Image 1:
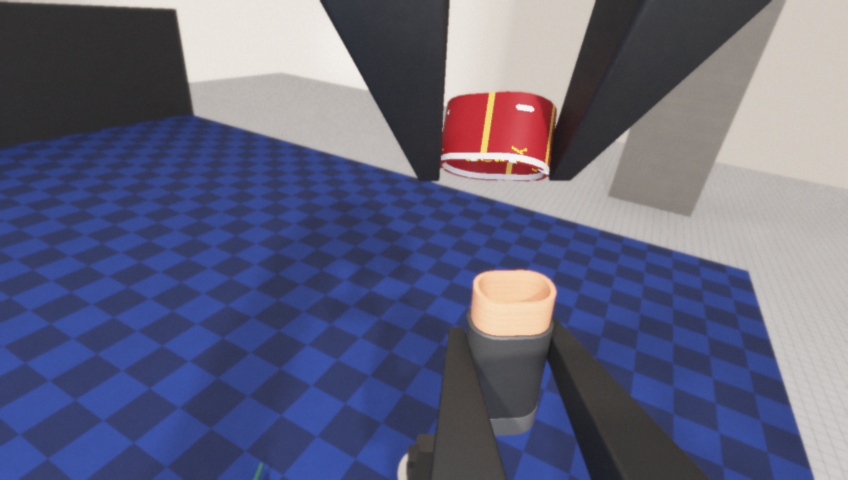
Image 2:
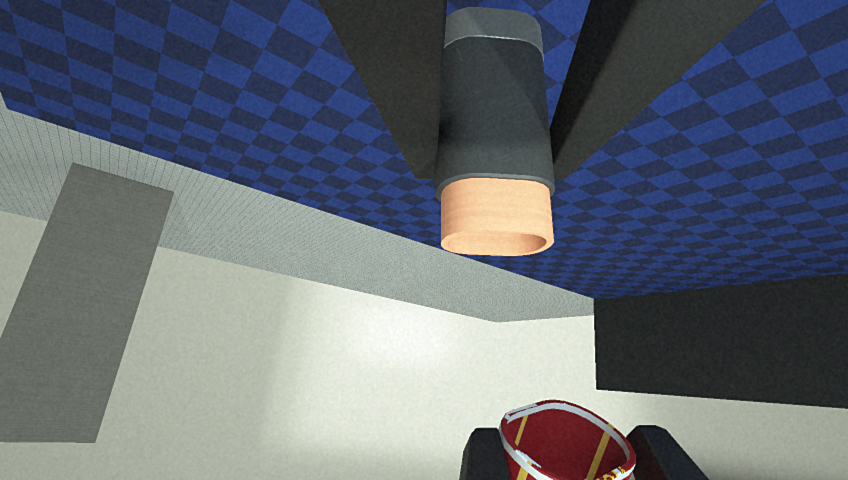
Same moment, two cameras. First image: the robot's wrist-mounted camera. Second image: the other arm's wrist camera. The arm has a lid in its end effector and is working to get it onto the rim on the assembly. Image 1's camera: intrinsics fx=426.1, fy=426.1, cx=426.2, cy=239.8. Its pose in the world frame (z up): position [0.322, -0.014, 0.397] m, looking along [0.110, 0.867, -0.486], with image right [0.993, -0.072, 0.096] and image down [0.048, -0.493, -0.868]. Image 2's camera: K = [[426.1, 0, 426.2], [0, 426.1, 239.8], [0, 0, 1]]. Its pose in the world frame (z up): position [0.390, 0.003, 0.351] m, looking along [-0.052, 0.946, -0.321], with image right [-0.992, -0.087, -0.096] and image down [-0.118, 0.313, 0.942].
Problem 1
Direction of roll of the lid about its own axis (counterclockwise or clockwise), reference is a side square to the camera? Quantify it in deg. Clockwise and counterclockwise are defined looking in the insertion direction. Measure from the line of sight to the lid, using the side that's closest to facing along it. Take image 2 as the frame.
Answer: Counterclockwise, 24.8°

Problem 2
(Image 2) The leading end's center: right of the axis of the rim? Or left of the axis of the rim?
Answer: Right

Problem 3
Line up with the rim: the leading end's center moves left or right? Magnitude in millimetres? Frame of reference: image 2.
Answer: Left, 12.9 mm

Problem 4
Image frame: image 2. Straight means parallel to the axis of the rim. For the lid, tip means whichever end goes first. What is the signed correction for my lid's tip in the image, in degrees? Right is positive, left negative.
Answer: -19.7°

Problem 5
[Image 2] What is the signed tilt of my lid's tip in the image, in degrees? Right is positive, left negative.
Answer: 19.7°

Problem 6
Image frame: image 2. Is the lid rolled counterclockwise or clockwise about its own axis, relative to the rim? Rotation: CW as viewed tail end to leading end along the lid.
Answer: Clockwise

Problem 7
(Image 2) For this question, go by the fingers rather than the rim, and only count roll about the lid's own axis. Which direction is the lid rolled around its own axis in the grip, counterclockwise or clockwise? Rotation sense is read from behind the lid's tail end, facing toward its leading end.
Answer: Clockwise

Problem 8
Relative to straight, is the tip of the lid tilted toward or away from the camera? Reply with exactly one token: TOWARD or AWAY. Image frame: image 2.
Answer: TOWARD

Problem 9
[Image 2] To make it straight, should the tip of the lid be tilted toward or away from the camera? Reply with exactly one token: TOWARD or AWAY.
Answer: AWAY
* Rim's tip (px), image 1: (514, 286)
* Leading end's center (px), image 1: (491, 171)
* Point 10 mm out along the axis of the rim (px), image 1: (517, 261)
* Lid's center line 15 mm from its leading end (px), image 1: (499, 118)
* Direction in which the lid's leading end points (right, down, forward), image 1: [-0.15, 0.99, -0.06]
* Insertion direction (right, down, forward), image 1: [-0.01, 0.87, 0.50]
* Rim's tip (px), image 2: (496, 244)
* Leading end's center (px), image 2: (568, 436)
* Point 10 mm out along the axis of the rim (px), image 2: (498, 284)
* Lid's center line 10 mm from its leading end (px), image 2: (554, 476)
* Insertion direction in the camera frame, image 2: [0.01, -0.95, 0.32]
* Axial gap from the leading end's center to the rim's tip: 42.0 mm
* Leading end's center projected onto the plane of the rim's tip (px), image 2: (551, 240)
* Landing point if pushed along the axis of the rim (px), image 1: (479, 295)

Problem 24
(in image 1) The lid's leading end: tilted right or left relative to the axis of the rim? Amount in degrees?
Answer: Left, 1.3°

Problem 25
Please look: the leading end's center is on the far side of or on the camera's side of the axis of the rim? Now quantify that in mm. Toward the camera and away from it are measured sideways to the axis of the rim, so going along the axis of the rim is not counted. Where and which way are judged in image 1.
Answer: Camera's side, 7.3 mm

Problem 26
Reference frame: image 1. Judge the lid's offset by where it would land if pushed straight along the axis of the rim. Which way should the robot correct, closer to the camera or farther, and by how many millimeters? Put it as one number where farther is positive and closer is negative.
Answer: +7.3 mm

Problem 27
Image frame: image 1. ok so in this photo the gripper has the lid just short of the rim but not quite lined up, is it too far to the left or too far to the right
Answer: too far to the left

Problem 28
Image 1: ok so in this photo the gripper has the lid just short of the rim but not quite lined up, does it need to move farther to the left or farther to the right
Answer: farther to the right
